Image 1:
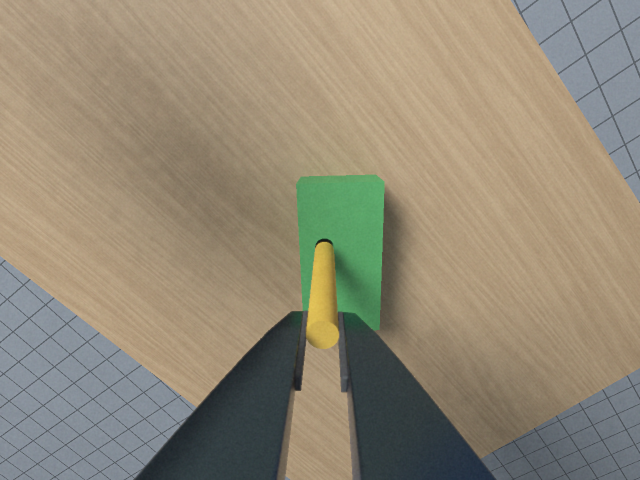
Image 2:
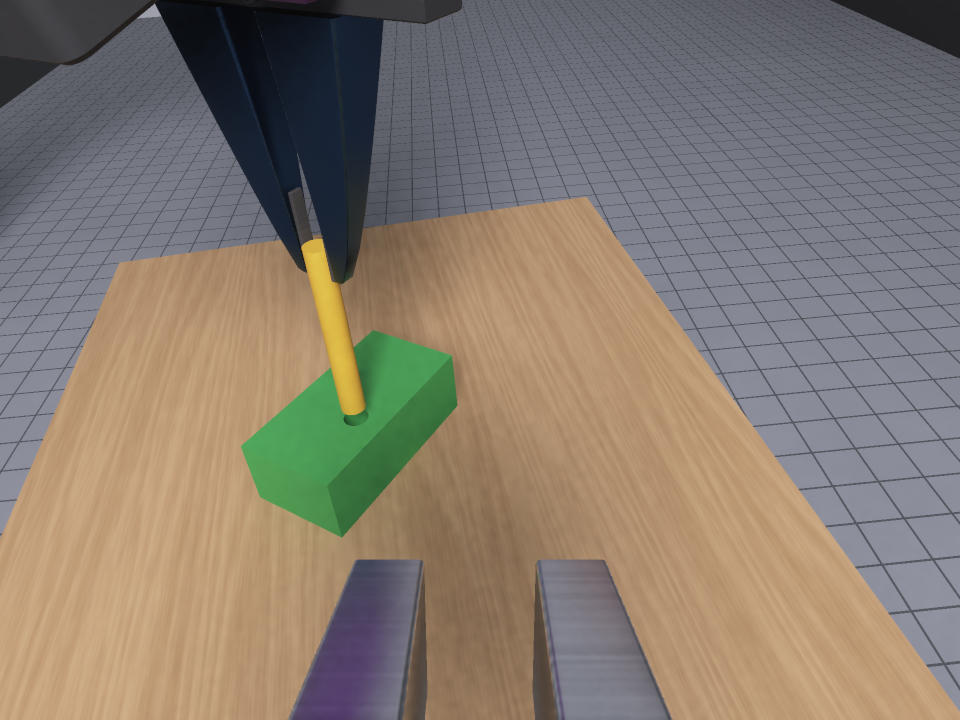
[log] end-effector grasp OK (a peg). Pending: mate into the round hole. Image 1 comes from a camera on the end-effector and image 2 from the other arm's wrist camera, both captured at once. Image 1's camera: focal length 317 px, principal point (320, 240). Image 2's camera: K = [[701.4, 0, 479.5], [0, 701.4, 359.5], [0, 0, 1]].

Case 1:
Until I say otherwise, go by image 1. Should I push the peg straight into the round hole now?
Yes. It's lined up and straight, so push it straight in.
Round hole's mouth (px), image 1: (324, 247)
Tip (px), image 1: (324, 251)
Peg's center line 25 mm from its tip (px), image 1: (324, 268)
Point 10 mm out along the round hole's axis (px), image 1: (324, 253)
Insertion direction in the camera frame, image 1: [0.02, -0.31, 0.95]
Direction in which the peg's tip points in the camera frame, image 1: [0.02, -0.31, 0.95]
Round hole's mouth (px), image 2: (356, 417)
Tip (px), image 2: (353, 406)
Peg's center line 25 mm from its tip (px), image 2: (343, 362)
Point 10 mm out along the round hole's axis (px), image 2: (352, 400)
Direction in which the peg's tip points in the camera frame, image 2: [0.06, 0.78, 0.62]
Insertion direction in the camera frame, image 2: [0.06, 0.78, 0.62]
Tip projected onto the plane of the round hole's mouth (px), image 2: (355, 417)
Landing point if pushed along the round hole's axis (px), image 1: (324, 247)
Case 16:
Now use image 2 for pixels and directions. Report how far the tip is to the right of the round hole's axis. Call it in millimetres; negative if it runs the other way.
-0.1
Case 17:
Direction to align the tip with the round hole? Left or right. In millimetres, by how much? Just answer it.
0.1 mm right
